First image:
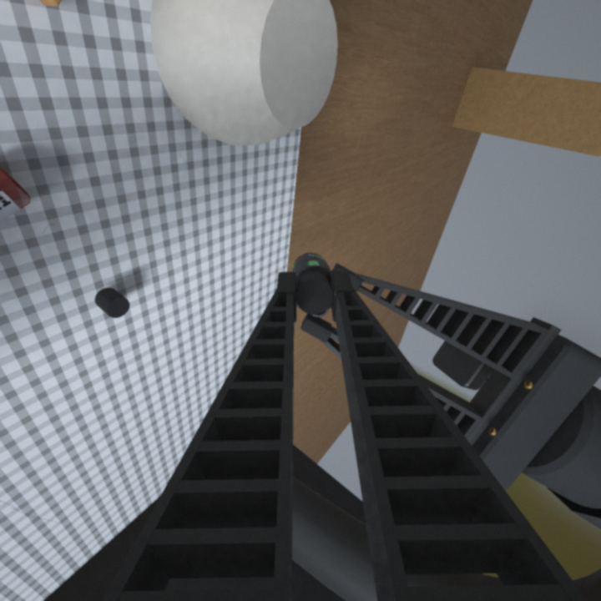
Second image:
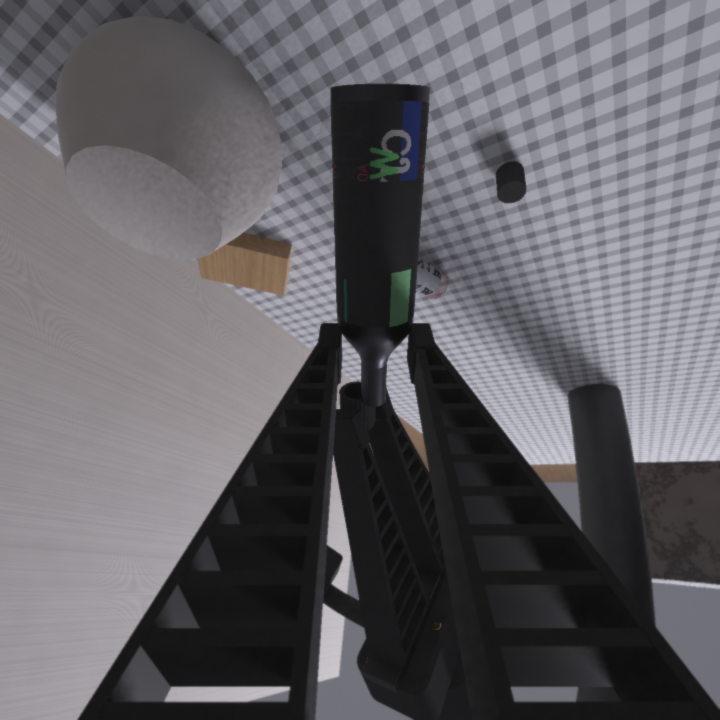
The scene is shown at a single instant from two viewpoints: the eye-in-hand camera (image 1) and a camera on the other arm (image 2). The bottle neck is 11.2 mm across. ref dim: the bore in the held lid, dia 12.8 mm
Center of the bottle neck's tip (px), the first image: [318, 306]
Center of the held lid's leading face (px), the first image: [312, 288]
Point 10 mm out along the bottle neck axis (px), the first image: [319, 312]
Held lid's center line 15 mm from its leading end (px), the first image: [314, 295]
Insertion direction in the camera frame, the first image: [-0.01, -0.23, 0.97]
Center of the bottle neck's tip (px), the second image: [373, 399]
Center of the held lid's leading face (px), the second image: [357, 390]
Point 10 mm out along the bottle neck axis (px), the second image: [373, 417]
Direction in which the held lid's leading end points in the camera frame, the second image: [-0.01, -0.88, -0.48]
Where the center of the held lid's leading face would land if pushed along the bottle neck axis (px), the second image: [357, 390]
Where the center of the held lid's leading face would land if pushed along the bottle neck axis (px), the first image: [312, 288]
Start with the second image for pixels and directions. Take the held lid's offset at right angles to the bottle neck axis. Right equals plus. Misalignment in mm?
-7.5 mm
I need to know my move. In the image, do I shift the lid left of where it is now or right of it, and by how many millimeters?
Right of it, 7.5 mm
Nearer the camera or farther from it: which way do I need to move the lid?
Nearer the camera.
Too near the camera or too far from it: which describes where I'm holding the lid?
Too far from it.
